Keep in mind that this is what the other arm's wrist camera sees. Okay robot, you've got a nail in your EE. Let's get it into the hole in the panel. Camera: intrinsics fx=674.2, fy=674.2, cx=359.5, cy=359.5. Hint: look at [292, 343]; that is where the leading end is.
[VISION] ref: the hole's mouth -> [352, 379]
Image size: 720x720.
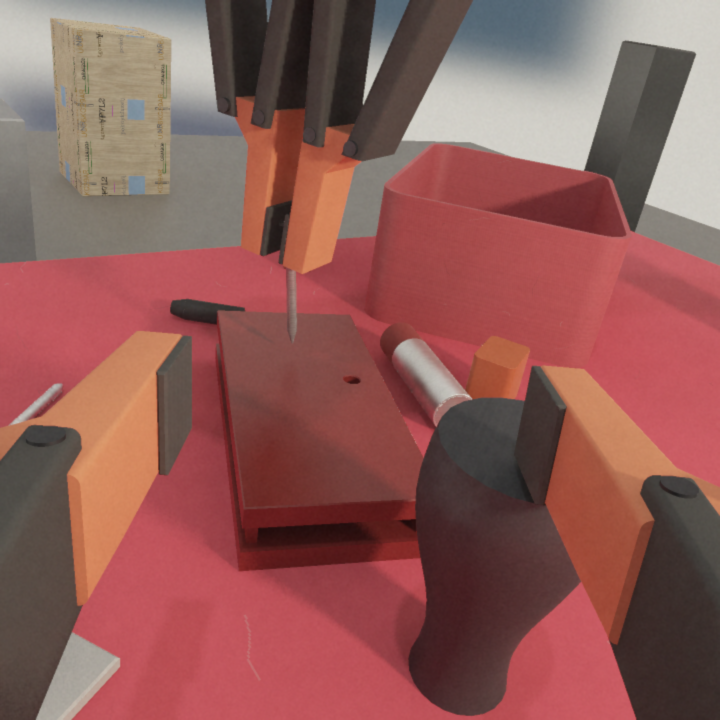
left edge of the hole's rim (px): [343, 378]
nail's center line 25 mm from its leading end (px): [291, 281]
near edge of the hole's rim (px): [351, 383]
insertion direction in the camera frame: [-0.14, 0.87, 0.46]
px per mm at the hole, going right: 2.7
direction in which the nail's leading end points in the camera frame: [-0.02, 0.92, 0.40]
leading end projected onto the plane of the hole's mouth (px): [291, 353]
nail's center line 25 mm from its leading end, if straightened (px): [298, 283]
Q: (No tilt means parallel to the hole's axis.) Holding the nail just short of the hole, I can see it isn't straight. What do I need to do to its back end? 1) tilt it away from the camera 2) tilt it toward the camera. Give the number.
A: 2
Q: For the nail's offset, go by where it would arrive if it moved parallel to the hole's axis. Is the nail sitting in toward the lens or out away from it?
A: out
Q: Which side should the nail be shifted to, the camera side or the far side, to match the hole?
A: The camera side, 13.9 mm.
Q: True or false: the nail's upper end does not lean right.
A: true
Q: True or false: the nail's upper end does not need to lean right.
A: false
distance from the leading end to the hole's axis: 28.1 mm
